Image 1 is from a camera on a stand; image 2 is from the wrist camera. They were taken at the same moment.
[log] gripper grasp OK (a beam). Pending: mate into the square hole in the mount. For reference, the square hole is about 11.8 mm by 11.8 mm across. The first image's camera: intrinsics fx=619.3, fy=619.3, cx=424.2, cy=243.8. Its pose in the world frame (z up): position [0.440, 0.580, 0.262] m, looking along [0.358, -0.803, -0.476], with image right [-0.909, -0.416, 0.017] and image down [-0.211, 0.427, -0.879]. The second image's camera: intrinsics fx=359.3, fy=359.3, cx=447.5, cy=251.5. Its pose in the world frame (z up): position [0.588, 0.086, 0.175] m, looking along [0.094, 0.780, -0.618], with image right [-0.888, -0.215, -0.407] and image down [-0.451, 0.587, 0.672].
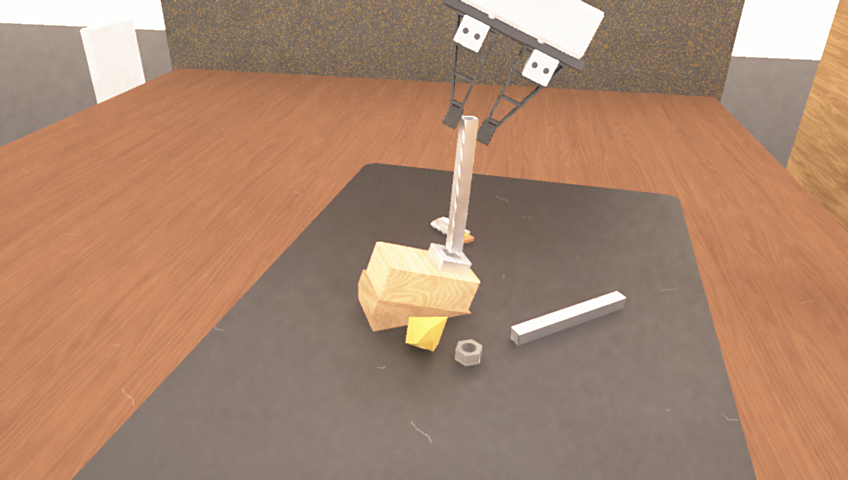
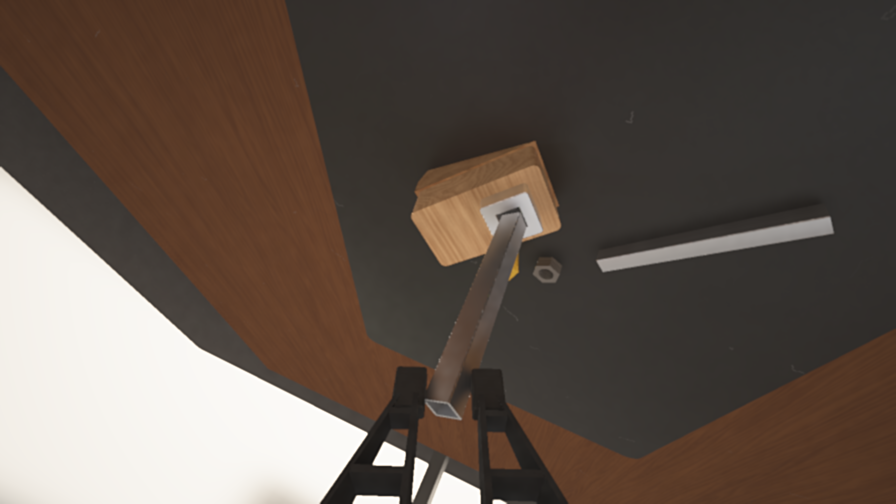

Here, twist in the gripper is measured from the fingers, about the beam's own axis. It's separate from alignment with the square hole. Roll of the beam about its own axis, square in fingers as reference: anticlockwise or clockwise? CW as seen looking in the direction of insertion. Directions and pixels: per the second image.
anticlockwise
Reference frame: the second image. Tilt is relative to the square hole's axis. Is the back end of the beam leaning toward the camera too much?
No
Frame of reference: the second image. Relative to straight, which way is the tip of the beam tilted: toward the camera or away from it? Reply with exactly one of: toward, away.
toward
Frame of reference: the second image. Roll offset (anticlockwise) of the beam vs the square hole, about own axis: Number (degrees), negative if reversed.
-2
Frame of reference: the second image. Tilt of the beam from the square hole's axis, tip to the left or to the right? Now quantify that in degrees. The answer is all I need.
right, 15°
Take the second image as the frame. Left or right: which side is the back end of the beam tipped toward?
Left
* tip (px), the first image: (454, 249)
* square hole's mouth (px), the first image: (451, 253)
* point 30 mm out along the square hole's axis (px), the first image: (466, 217)
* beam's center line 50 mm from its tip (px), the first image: (461, 185)
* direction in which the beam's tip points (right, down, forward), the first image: [-0.08, 0.90, 0.44]
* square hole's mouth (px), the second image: (511, 220)
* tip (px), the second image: (514, 221)
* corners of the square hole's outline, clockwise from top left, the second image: (496, 215), (518, 207), (527, 226), (505, 233)
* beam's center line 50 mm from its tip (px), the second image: (485, 296)
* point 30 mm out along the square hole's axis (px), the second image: (513, 257)
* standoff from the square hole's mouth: 3.1 mm
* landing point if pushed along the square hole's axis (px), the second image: (513, 218)
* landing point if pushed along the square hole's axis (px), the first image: (452, 253)
